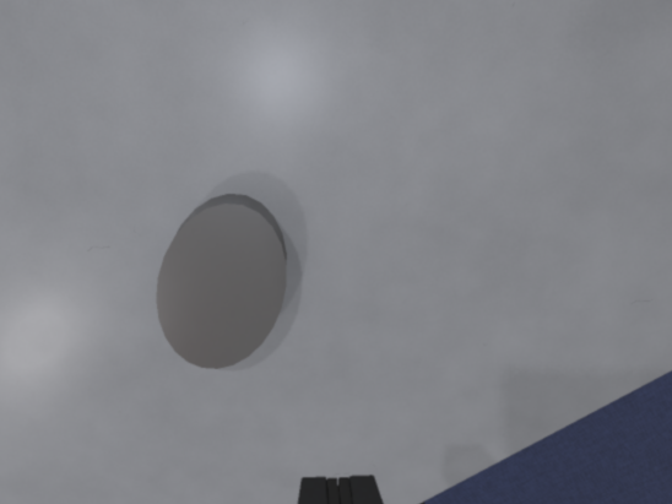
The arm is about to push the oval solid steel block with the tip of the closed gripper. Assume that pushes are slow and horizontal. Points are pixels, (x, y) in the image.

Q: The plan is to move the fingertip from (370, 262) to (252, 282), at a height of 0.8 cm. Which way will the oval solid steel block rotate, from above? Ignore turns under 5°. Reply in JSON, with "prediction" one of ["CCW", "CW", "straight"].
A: {"prediction": "straight"}
